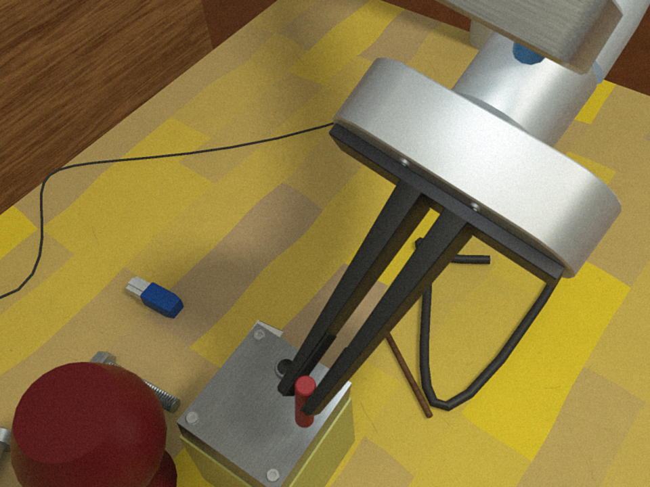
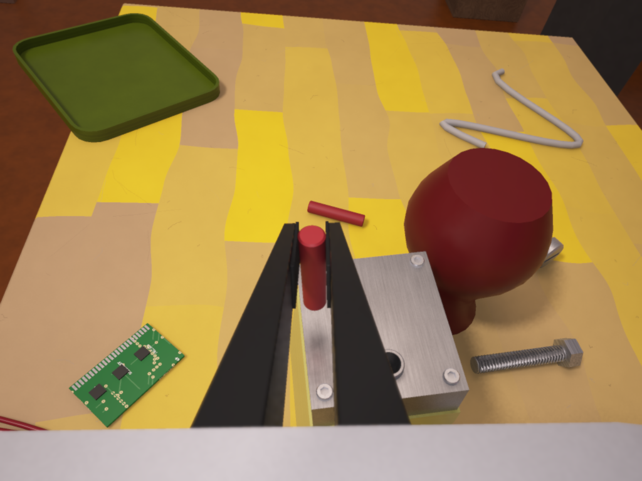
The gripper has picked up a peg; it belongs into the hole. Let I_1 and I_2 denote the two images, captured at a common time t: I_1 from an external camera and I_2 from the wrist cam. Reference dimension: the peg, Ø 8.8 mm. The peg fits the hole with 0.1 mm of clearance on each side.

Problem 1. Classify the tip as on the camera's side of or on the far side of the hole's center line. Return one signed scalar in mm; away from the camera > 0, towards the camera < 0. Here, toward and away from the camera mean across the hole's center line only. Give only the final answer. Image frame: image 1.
-32

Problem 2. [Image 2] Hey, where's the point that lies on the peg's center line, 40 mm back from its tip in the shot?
(311, 236)

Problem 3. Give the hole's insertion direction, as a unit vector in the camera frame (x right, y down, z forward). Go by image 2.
[0.01, 0.62, 0.79]

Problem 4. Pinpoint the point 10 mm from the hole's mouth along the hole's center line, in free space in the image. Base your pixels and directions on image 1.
(285, 358)

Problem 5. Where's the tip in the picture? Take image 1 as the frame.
(304, 419)

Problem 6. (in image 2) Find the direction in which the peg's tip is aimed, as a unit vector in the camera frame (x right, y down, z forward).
[0.01, 0.62, 0.79]

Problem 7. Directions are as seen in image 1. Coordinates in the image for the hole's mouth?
(286, 367)

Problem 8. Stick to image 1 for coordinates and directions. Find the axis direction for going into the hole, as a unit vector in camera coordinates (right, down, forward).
[-0.04, 0.56, 0.83]

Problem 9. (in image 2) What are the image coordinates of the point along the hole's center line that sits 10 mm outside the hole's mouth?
(392, 351)

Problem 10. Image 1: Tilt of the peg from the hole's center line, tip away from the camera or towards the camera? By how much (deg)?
0.0 deg

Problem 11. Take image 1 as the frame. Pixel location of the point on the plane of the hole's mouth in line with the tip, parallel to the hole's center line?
(304, 429)

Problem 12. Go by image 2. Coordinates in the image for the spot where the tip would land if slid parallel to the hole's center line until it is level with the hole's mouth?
(315, 320)

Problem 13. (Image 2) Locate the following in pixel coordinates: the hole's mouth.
(389, 363)

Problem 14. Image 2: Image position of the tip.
(314, 301)
